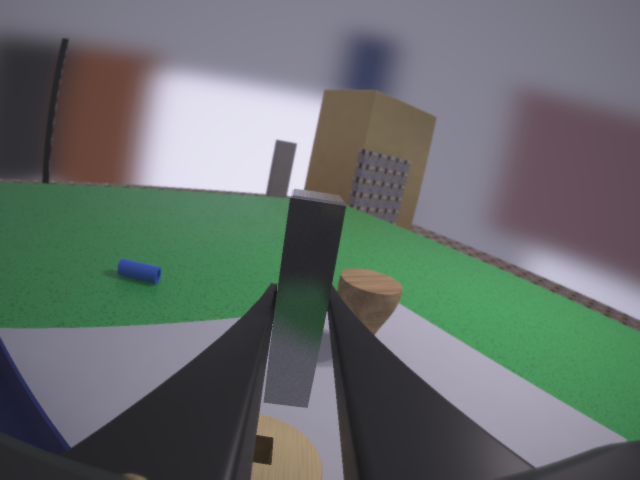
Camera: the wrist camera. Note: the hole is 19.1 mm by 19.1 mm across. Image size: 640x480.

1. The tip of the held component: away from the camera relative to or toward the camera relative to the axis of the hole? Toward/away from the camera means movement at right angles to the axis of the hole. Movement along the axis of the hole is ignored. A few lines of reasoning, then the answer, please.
Leading end at (286, 393), hole at (253, 447)
Gap along the axis ≈ 43.4 mm
Pushed straight in, it lands at (272, 455)
Its miss has a component of 3.8 px toward the camera
Scale that way ≈ 1.47 px/mm
Offset = 3.8 / 1.47 = 2.6 mm
=> Toward
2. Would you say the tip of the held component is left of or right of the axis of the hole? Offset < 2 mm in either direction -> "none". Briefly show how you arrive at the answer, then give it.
Leading end at (286, 393), hole at (253, 447)
Gap along the axis ≈ 43.4 mm
Pushed straight in, it lands at (272, 455)
Its miss has a component of 19.9 px right
Scale that way ≈ 2.05 px/mm
Offset = 19.9 / 2.05 = 9.7 mm
=> Right
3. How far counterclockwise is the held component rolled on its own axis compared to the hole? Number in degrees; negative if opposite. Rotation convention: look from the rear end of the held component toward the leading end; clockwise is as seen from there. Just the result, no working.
-1
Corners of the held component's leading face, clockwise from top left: (268, 379), (305, 383), (305, 407), (265, 402)
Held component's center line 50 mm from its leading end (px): (303, 286)
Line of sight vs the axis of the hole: 40°
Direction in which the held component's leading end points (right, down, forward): [-0.15, 0.96, 0.24]
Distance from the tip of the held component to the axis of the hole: 10.1 mm
